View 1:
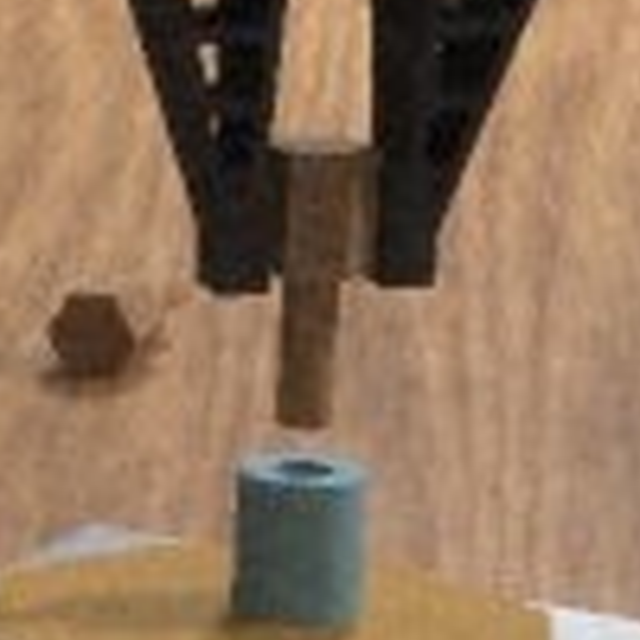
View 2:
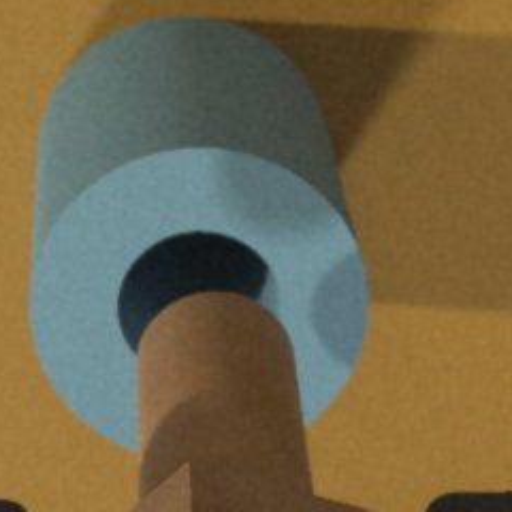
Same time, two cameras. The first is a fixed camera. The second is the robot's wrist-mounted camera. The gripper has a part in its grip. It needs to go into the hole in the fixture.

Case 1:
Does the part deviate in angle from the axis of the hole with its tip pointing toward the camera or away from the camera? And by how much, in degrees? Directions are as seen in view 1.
Toward, 2 degrees

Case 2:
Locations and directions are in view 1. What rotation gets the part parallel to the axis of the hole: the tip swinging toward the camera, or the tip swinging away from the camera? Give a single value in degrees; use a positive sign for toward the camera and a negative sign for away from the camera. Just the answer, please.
-2

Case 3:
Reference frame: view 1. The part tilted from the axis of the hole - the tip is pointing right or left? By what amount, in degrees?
0 degrees

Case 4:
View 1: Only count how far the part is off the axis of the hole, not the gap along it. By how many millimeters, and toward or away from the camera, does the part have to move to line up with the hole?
0.6 mm away from the camera.

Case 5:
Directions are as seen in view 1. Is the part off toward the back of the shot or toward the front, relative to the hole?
Toward the front
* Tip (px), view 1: (303, 425)
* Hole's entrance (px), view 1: (302, 469)
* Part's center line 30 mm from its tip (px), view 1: (317, 165)
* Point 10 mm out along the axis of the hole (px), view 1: (306, 384)
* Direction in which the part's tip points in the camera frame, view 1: [-0.01, 0.98, 0.17]
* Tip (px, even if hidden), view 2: (215, 355)
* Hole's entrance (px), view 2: (199, 307)
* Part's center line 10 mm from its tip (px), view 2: (225, 497)
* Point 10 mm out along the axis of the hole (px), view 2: (212, 427)
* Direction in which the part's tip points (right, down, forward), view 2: [0.02, -0.23, 0.97]
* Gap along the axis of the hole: 5.2 mm
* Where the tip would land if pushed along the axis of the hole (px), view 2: (208, 296)
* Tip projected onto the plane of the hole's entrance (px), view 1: (301, 470)
